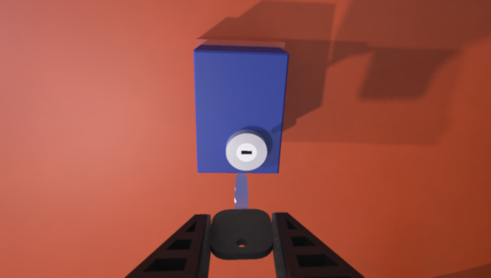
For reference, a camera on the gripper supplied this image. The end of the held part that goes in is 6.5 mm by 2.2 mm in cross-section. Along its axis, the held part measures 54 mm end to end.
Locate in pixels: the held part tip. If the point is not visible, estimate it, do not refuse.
[240, 174]
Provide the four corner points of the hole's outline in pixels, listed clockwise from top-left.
[241, 150], [252, 150], [252, 154], [241, 154]
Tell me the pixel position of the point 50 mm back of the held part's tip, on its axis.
[241, 247]
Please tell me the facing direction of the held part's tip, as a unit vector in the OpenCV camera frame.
[-0.03, -0.41, 0.91]
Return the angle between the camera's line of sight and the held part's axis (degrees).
32°
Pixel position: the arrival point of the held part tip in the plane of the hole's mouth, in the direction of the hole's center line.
[239, 153]
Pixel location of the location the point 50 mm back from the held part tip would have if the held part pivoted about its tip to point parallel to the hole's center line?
[243, 243]
